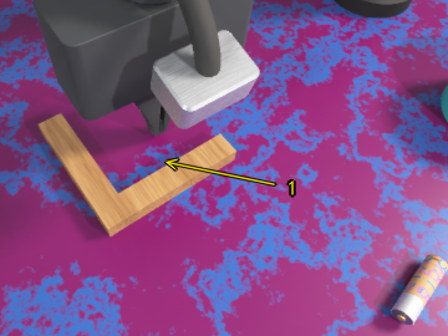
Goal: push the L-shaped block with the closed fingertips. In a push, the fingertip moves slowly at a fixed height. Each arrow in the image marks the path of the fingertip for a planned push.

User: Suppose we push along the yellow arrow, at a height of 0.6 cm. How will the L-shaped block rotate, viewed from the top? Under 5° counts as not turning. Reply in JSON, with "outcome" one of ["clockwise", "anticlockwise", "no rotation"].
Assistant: {"outcome": "anticlockwise"}
